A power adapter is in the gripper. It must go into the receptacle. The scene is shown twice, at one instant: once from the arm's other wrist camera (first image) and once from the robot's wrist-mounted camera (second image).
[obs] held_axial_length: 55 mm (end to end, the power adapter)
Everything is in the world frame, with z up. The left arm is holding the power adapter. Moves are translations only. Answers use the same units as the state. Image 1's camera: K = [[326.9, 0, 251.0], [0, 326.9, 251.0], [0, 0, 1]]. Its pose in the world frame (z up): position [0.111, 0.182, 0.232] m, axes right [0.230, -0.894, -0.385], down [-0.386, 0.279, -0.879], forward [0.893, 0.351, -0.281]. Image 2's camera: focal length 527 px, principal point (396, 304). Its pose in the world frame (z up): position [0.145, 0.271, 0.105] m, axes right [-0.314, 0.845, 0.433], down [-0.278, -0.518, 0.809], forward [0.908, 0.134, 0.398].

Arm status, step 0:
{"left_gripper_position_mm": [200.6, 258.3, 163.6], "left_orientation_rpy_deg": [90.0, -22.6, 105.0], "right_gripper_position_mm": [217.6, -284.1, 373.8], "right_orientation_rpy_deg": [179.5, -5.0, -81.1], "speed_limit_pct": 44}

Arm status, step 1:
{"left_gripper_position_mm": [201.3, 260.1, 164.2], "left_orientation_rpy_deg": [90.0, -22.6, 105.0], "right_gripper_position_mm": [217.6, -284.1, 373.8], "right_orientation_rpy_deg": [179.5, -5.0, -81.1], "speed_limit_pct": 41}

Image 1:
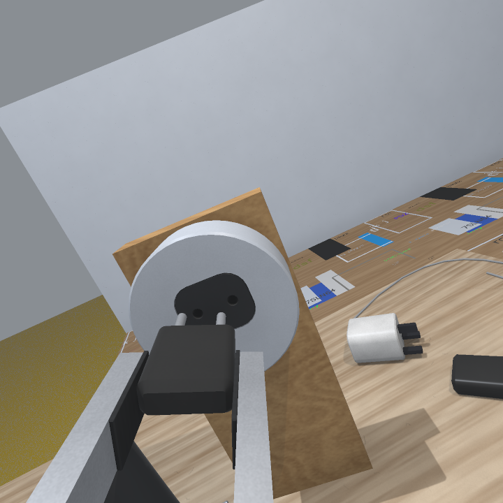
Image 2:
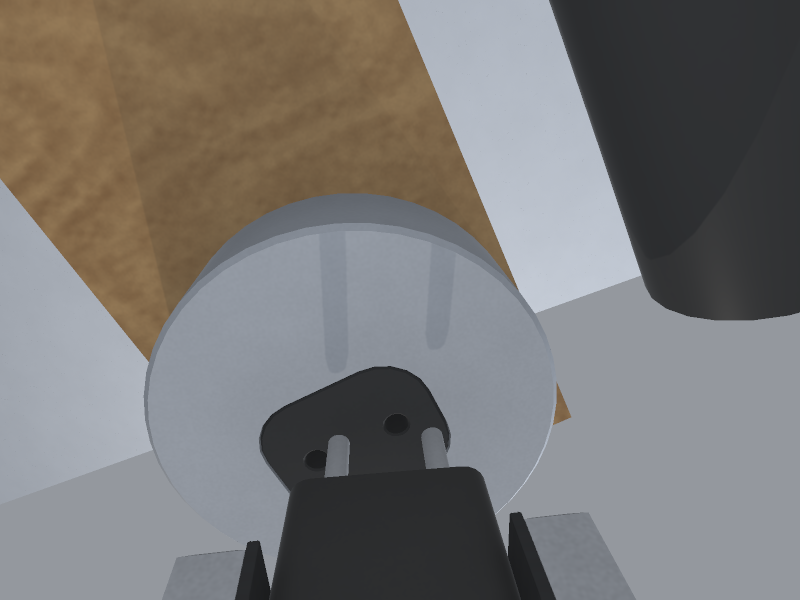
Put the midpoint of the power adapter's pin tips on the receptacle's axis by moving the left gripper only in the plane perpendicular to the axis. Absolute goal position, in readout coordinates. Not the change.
[203.1, 253.5, 164.6]
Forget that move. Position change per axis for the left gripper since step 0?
[0.7, 1.8, 0.6]
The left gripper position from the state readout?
[201.3, 260.1, 164.2]
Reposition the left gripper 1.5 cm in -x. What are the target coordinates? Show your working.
Now at [201.3, 260.1, 164.2]
Move by [-15.0, 0.0, 0.0]
x: 201.3 - 15.0 = 186.3
y: 260.1 + 0.0 = 260.1
z: 164.2 + 0.0 = 164.2
Answer: [186.3, 260.1, 164.2]
